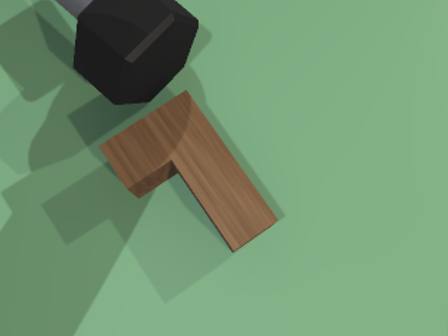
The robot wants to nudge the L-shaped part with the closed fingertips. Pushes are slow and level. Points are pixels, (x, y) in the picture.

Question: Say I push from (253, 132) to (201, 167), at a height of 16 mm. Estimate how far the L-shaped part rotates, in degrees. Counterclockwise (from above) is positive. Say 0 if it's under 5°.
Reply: 0

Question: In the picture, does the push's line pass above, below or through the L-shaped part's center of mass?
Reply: Through it

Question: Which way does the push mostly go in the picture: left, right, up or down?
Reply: left
